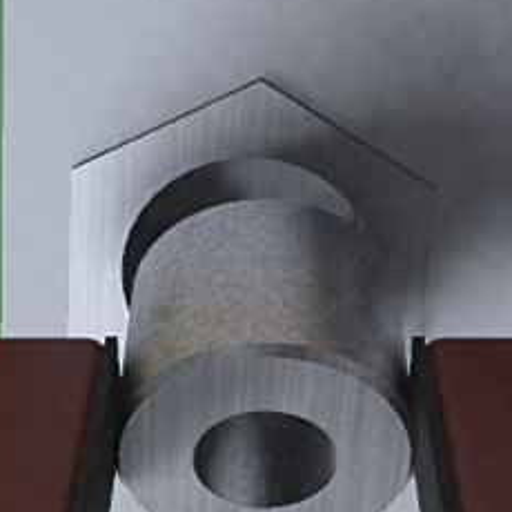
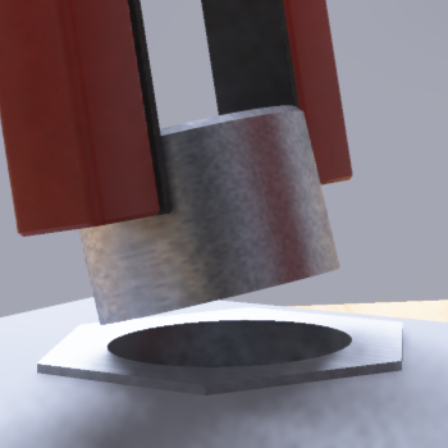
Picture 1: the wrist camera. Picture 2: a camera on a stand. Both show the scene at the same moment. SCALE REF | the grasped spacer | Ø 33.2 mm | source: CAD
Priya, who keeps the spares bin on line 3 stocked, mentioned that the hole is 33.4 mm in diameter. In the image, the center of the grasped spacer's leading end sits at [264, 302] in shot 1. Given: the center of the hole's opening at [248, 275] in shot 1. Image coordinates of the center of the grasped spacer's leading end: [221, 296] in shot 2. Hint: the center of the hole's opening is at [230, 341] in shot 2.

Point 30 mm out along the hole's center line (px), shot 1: [244, 425]
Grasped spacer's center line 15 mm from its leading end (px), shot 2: [196, 187]
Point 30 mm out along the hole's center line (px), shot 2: [225, 122]
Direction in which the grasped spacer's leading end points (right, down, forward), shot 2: [0.23, 0.97, -0.05]
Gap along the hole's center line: 6.6 mm
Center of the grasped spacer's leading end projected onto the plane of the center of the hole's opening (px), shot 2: [222, 344]
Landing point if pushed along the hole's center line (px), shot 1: [264, 275]

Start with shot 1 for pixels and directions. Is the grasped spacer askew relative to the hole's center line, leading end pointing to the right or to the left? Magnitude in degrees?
0 deg

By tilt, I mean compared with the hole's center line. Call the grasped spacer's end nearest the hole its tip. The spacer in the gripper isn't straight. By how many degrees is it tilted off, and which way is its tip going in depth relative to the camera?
14°, tip toward the camera

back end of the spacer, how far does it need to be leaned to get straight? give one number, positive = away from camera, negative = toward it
-14°

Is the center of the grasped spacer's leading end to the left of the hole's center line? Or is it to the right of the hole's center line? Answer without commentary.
Right

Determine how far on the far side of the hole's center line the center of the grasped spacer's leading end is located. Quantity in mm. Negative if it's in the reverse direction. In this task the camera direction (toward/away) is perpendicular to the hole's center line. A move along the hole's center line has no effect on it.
-0.1
